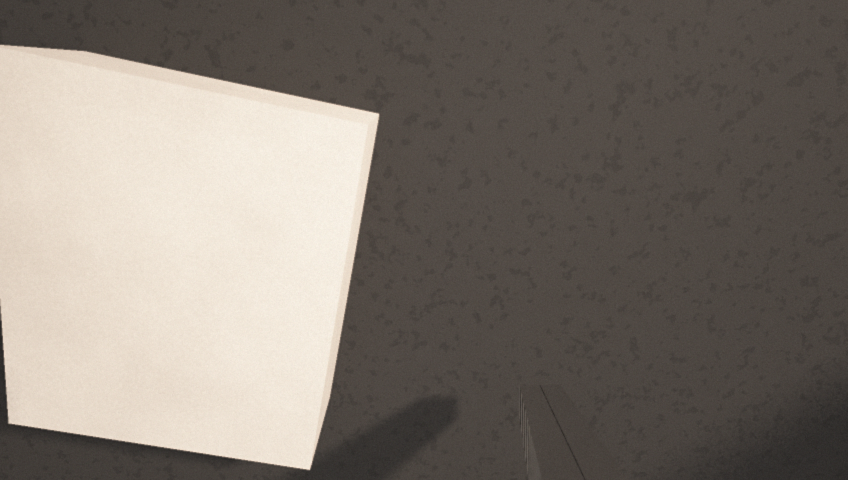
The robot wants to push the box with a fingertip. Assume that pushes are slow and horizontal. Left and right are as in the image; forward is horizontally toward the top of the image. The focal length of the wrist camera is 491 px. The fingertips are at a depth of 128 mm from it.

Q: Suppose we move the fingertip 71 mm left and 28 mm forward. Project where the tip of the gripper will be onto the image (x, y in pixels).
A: (252, 301)

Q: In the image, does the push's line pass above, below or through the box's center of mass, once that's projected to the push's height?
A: Through it

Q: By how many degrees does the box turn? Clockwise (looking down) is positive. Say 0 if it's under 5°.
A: 0
